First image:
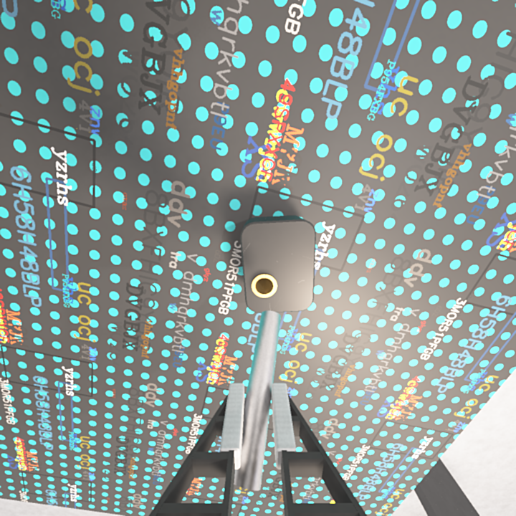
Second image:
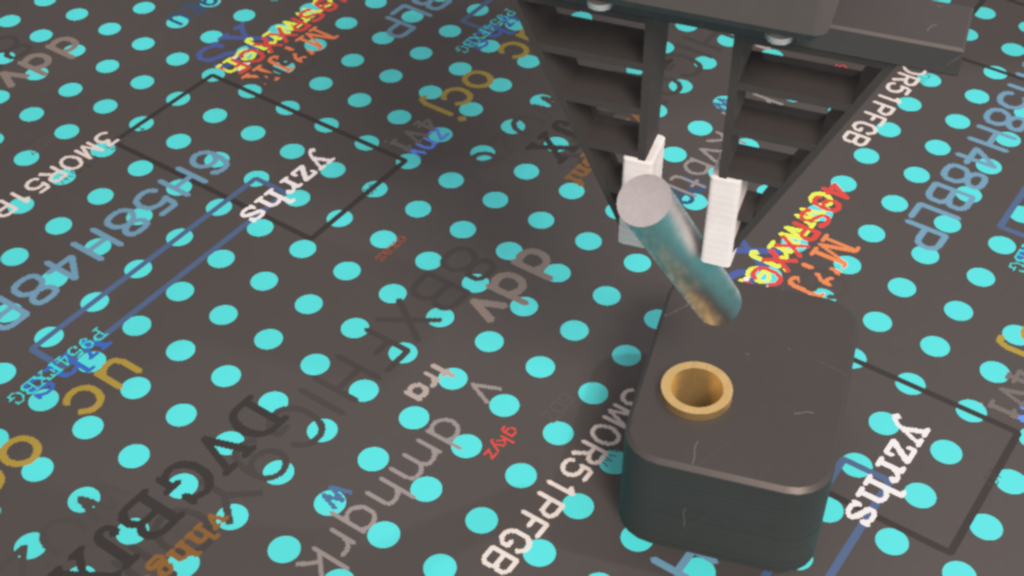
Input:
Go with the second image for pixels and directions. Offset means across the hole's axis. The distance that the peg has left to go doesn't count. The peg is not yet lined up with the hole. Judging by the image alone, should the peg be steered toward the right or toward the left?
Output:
Toward the left
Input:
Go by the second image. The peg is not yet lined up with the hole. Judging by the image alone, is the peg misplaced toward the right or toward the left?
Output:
Toward the right
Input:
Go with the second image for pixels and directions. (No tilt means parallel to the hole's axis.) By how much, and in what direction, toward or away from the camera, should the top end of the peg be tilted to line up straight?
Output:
30° away from the camera
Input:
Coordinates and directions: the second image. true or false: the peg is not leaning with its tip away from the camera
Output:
false
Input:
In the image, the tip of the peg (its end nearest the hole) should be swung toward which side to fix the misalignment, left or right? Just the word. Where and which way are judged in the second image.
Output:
left
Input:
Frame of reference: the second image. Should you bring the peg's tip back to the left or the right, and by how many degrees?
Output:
The left, 15°
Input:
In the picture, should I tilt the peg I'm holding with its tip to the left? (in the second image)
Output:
Yes
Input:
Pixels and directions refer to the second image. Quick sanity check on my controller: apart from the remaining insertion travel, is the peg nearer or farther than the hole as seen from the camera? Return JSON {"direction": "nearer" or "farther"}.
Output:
{"direction": "nearer"}
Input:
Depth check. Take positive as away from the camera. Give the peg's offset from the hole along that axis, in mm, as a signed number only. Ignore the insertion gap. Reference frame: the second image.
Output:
-2.9
